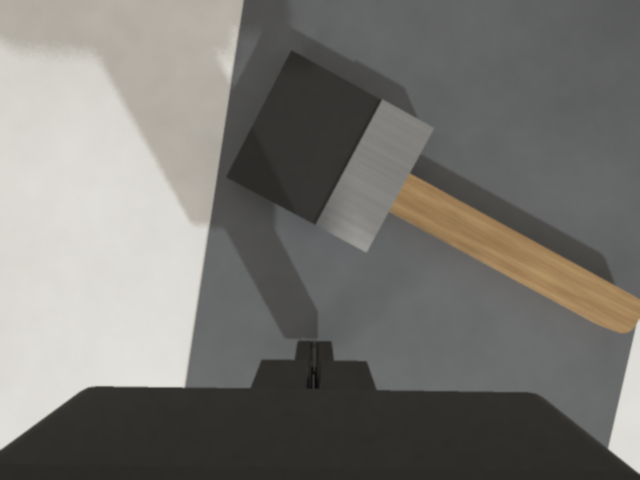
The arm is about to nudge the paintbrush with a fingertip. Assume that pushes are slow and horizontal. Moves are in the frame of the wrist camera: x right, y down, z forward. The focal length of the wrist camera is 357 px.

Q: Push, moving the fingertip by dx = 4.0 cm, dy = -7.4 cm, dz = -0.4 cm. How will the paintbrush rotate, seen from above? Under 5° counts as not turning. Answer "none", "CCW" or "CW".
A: none

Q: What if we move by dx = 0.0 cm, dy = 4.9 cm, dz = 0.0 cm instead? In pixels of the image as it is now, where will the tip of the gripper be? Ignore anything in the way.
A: (314, 459)
